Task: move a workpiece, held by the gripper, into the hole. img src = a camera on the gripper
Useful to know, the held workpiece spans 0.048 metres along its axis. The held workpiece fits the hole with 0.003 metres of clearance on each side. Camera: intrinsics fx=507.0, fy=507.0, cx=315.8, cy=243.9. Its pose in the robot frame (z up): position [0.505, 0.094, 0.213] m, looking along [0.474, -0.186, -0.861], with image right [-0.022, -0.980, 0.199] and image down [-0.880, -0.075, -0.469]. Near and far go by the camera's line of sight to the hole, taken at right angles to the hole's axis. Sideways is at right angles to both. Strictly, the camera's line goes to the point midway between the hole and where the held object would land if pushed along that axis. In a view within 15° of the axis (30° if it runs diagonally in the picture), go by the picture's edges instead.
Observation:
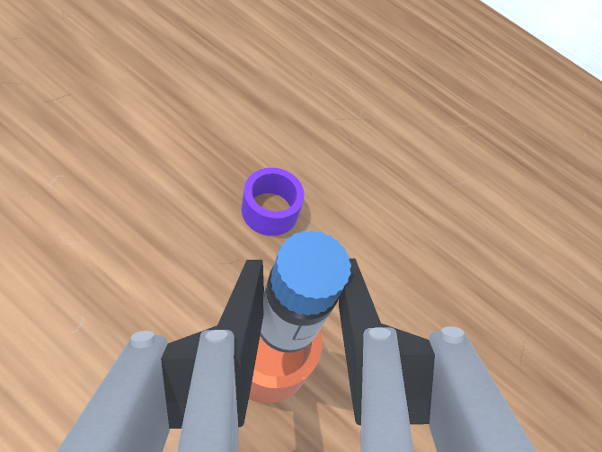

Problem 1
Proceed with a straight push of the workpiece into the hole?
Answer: Yes. It's lined up and straight, so guide it straight in.
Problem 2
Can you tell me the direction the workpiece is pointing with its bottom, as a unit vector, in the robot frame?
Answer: [0.00, 0.00, -1.00]
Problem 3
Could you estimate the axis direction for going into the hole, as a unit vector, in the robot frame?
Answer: [0.00, 0.00, -1.00]
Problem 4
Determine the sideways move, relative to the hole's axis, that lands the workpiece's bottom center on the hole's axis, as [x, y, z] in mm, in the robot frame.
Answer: [0.0, 1.3, 0.0]
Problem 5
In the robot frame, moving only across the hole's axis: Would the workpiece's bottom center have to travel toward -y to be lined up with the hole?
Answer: No
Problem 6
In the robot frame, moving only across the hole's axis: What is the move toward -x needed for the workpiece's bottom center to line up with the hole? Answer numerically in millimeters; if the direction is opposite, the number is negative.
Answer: 0.0
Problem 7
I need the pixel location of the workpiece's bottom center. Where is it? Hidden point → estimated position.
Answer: [286, 324]
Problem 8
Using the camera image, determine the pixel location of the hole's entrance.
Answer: [276, 340]
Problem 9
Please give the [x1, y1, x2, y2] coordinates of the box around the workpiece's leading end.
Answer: [262, 301, 310, 348]
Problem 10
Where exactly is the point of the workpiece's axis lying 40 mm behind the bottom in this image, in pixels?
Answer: [308, 276]
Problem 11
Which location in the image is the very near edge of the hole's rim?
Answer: [261, 373]
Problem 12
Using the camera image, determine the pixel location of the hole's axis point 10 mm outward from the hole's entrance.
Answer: [279, 331]
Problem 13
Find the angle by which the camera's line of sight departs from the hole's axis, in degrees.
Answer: 19°
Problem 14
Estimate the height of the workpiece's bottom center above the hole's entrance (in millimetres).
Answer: 18.3 mm
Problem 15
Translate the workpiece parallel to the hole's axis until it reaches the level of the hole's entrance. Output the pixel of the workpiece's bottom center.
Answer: [279, 340]
